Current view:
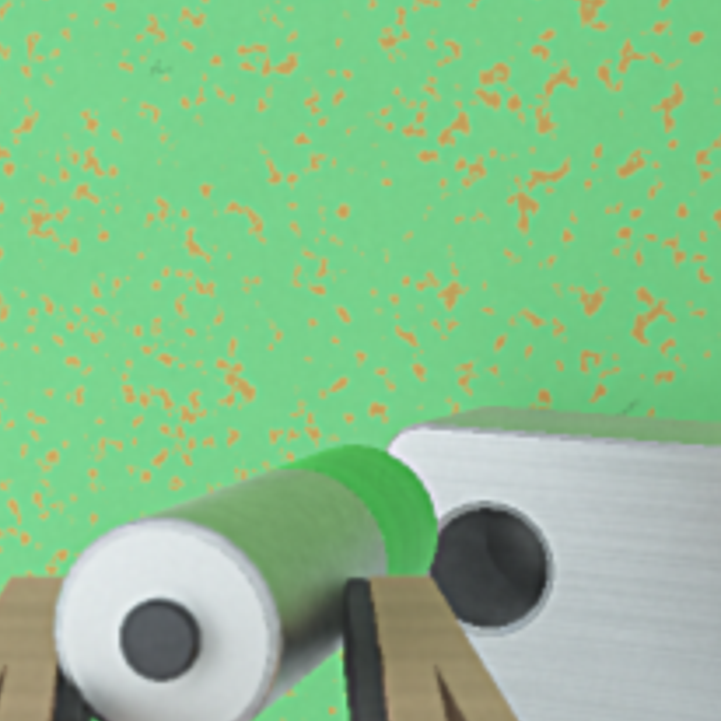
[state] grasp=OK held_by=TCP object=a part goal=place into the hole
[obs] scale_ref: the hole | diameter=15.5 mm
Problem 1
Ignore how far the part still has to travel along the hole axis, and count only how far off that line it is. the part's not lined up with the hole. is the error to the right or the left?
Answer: to the right
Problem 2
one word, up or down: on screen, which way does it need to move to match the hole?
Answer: down
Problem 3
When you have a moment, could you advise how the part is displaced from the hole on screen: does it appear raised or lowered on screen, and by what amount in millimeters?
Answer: Raised, 15 mm
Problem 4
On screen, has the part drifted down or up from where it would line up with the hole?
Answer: Up
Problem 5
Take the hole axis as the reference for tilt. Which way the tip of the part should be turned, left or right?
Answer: It should be turned to the right.
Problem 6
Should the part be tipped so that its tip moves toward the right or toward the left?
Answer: Its tip should move toward the right.
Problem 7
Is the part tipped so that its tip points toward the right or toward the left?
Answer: Its tip points toward the left.
